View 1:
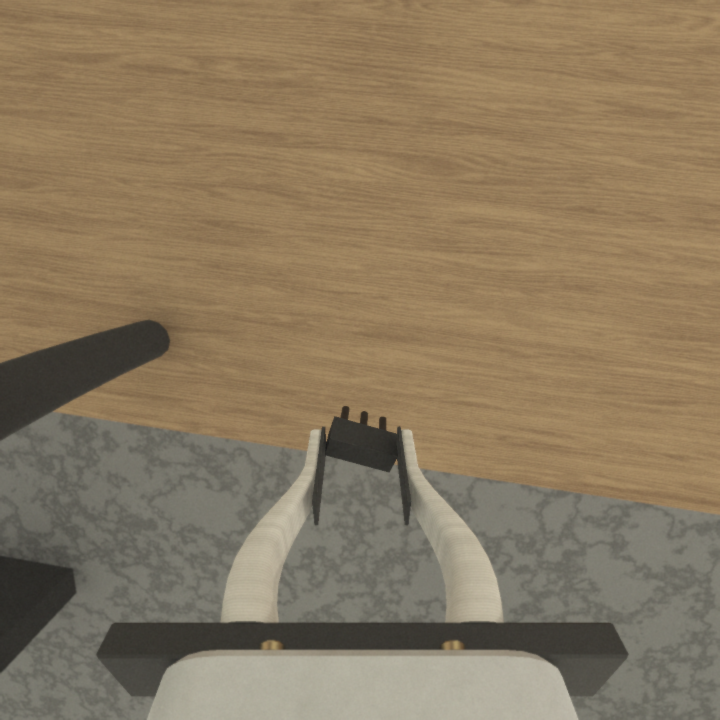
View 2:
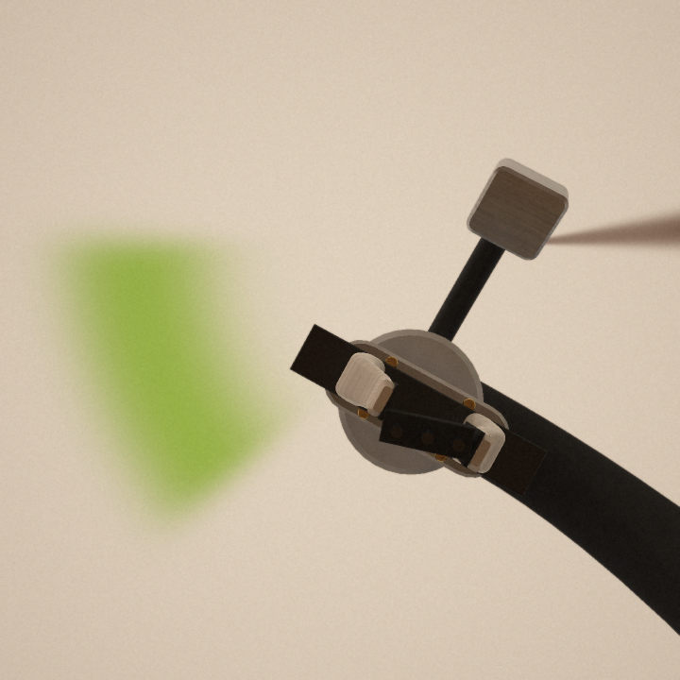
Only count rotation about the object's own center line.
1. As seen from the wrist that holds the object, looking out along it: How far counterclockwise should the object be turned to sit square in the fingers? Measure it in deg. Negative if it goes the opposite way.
17
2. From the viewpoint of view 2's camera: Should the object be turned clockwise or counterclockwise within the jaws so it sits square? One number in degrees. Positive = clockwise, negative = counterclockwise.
17
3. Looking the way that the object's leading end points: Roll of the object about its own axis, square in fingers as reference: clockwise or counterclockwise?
clockwise
